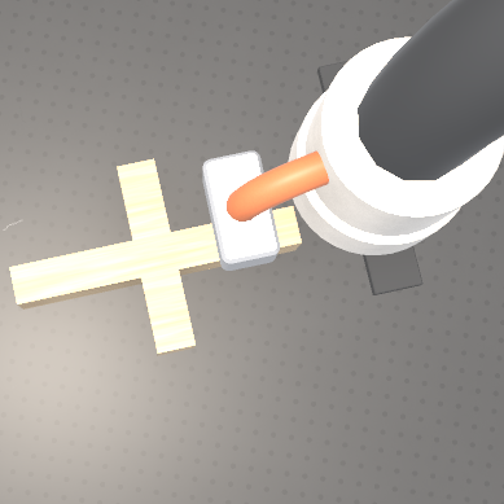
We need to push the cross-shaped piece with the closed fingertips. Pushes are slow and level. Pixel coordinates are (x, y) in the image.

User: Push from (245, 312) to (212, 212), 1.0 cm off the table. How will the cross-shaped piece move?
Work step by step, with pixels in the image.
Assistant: In the image, it goes mostly up.
The center of mass is at (155, 258).
The push's line passes right of the center of mass.
Pushing up, right of the center of mass, turns it counterclockwise.
Answer: It slides, and turns counterclockwise by about 25° (seen from above).
